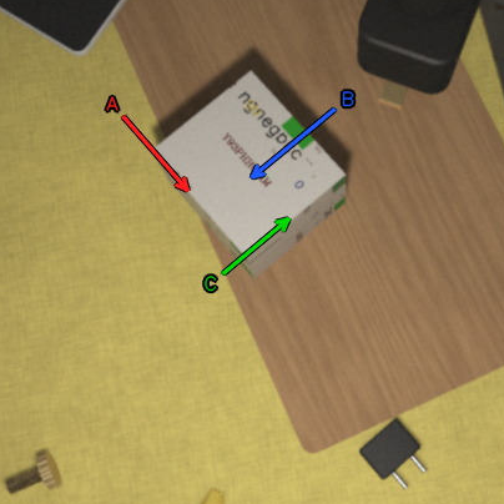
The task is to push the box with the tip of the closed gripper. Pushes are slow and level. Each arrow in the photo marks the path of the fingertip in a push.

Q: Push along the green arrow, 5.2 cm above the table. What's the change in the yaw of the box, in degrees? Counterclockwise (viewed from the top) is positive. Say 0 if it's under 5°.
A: 34
